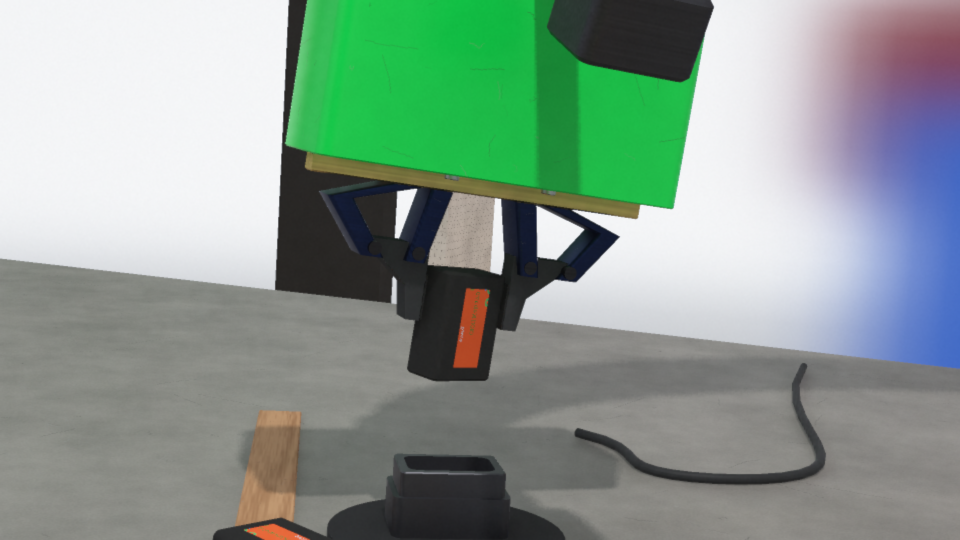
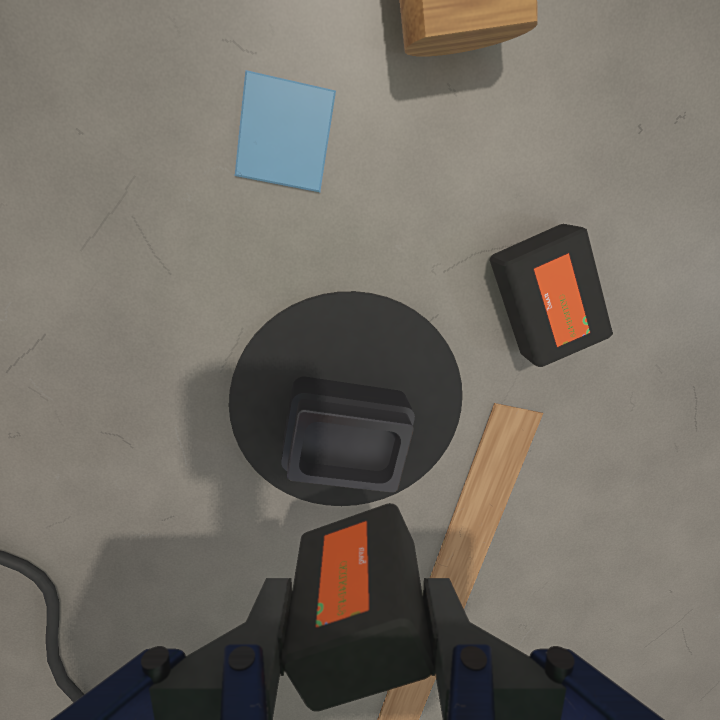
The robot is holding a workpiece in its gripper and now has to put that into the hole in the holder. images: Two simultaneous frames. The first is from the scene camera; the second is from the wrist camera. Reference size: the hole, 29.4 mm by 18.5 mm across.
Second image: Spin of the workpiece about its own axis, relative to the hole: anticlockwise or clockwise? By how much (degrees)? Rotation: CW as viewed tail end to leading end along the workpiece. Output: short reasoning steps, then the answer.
Across its leading end, its midline runs from [313, 554] to [402, 523]
Matched to the hole, that would run from [310, 531] to [404, 547]
So it's rolled about 34° anticlockwise
So: anticlockwise, 34 degrees
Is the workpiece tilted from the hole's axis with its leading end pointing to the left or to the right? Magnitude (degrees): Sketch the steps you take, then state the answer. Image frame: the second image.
Leading end at [357, 539]
30 mm back along its center line: [357, 639]
If it were straight, that would be at [372, 641]
The difference has a component of 14.5 px to the left
At about 5.03 px/mm, that's 14.5 / 5.03 = 2.9 mm
Its tail end leans asin(2.9 / 30) = 6° that way, so its leading end points to the right
So: right, 6 degrees
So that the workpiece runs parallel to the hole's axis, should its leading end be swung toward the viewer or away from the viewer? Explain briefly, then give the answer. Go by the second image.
If it were straight, the workpiece would be seen about 40° from end-on
It's seen about 39° from end-on
Its tail end leans 40 - 39 = 1° toward the viewer, so its leading end points away from the viewer
So: toward
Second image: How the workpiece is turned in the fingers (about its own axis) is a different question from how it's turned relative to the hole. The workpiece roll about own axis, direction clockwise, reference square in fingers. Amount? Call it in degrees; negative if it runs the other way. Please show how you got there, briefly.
Across its leading end, its midline runs from [313, 554] to [402, 523]
Square in the fingers, that would run from [309, 539] to [405, 539]
So it's rolled about 23° anticlockwise
So: -23
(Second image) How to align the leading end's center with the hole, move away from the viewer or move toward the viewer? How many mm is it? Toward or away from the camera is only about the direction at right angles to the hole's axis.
toward, 8.3 mm
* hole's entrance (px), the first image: [449, 463]
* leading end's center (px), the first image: [447, 376]
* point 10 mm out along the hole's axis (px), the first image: [451, 434]
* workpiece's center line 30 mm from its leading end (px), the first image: [461, 289]
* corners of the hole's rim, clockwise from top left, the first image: [402, 455], [487, 457], [497, 471], [408, 469]
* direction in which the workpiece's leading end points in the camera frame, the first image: [-0.16, 0.98, 0.10]
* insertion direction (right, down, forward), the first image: [-0.06, 0.99, 0.11]
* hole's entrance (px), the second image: [350, 453]
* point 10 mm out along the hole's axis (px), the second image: [353, 471]
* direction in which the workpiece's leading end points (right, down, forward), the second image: [0.00, -0.32, 0.95]
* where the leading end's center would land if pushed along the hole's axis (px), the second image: [348, 477]
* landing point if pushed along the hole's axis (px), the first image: [442, 457]
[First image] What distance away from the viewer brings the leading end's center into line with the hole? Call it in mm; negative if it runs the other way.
-8.1
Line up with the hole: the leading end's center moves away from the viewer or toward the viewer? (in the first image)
toward
